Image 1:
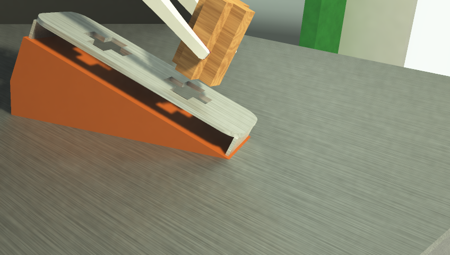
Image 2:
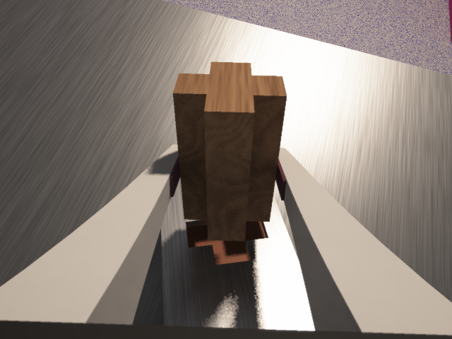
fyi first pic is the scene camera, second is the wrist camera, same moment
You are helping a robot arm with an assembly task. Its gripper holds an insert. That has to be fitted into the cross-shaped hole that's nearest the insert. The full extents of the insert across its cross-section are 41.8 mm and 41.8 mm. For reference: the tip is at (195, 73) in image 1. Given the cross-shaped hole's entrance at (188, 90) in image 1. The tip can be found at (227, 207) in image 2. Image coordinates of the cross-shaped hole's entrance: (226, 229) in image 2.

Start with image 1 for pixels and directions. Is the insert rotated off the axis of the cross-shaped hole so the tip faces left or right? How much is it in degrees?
0 degrees
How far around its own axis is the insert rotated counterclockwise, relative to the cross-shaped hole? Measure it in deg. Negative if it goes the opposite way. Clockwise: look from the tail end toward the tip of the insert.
-11
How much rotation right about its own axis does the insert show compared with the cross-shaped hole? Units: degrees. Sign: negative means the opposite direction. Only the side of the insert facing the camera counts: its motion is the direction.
-11
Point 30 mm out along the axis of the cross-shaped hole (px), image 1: (202, 59)
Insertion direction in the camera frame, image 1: [-0.43, 0.83, 0.37]
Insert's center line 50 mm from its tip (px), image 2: (229, 123)
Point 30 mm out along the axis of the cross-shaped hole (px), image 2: (227, 188)
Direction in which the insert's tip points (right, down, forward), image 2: [-0.02, 0.77, 0.64]
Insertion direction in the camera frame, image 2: [-0.02, 0.77, 0.64]
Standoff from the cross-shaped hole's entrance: 17 mm
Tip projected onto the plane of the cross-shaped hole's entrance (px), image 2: (226, 229)
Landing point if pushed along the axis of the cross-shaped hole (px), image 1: (188, 90)
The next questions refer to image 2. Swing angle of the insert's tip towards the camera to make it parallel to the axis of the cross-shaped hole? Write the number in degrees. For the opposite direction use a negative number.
0
